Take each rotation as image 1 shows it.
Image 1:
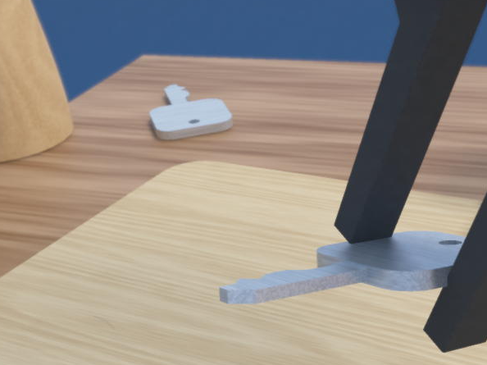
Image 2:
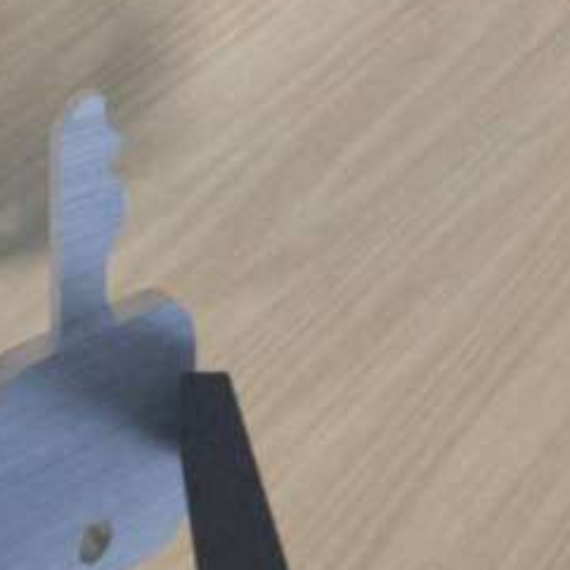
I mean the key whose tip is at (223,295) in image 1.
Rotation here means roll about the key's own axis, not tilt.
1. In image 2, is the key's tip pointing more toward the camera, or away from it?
toward

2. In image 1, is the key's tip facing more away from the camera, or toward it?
toward

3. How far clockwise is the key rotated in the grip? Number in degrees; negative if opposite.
-31.7
